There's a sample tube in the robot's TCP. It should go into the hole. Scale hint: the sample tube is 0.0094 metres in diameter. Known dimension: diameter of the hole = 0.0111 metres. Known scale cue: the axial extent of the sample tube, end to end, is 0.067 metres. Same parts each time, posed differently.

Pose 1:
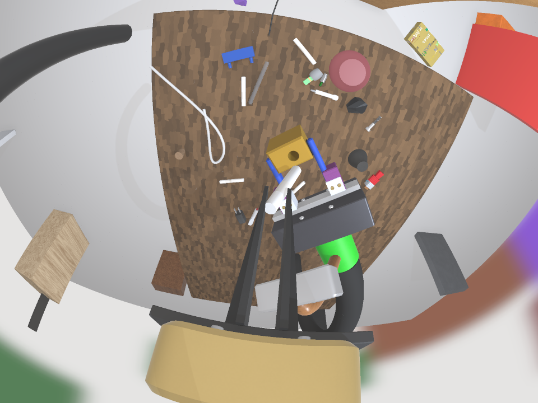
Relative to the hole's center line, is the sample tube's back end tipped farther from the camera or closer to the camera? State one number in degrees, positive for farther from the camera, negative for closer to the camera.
-3
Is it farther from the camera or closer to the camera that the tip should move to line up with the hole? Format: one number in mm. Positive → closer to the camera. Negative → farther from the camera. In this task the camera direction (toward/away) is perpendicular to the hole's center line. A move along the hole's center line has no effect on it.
5

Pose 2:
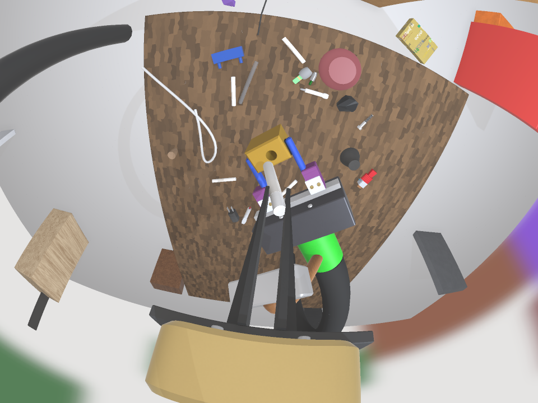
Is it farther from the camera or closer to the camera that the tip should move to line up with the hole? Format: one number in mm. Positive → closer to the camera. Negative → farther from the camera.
1

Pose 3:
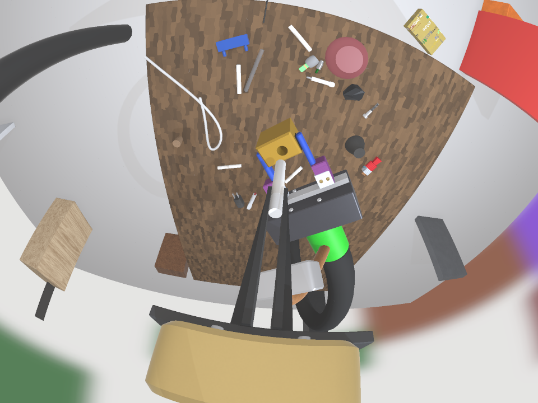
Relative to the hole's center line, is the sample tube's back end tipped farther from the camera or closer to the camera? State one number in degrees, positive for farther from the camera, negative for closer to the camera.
0
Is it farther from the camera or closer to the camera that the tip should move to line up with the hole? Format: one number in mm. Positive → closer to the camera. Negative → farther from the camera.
0

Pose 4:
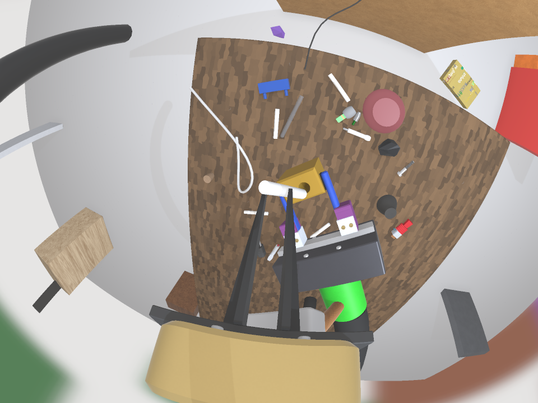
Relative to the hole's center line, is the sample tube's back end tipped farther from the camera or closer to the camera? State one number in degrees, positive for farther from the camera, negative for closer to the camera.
-18
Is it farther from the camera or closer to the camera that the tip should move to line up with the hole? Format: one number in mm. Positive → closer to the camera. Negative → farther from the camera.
5

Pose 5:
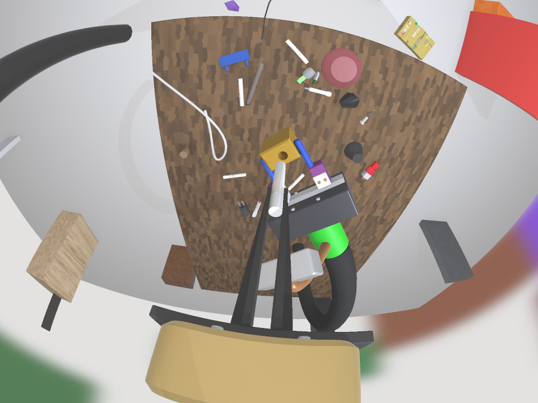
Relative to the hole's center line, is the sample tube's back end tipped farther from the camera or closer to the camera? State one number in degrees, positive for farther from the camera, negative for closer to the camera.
0
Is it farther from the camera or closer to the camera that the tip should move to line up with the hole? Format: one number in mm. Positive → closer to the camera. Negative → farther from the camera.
-13

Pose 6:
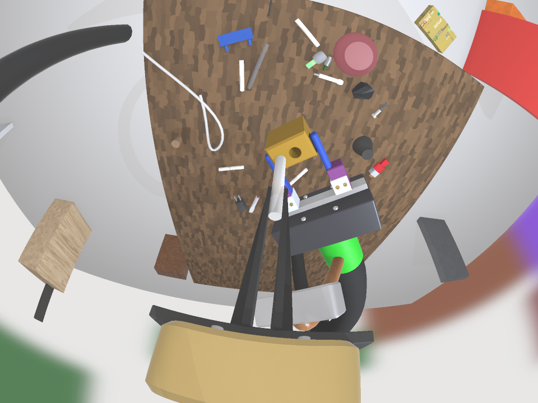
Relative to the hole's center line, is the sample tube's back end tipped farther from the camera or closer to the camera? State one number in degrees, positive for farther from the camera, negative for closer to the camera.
7
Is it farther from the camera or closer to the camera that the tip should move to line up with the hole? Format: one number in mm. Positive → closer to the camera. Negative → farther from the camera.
7

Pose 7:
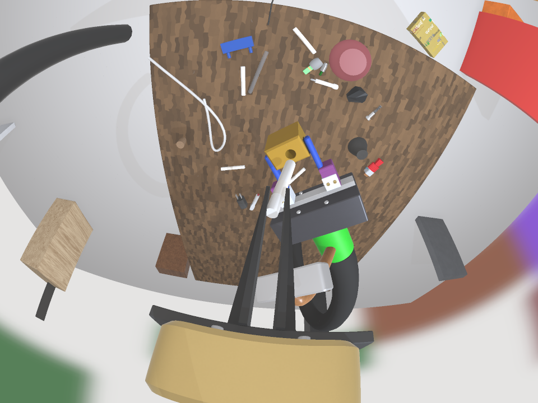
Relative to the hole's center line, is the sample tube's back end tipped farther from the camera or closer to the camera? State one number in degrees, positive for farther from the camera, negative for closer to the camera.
1
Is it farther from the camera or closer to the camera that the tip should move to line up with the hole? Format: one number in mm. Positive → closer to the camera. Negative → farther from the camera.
-5

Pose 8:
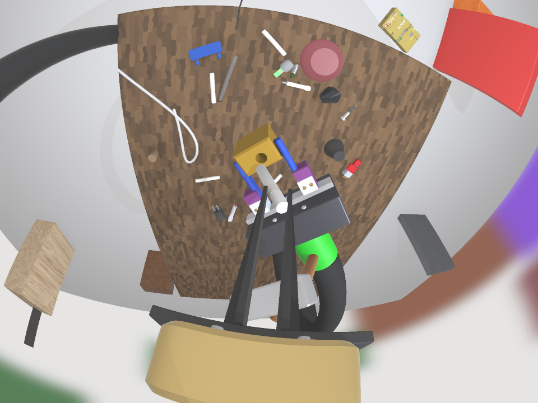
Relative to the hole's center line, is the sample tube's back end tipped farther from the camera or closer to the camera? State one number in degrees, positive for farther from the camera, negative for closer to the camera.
-6
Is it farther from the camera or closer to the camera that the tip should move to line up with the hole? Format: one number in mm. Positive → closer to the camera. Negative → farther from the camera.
6
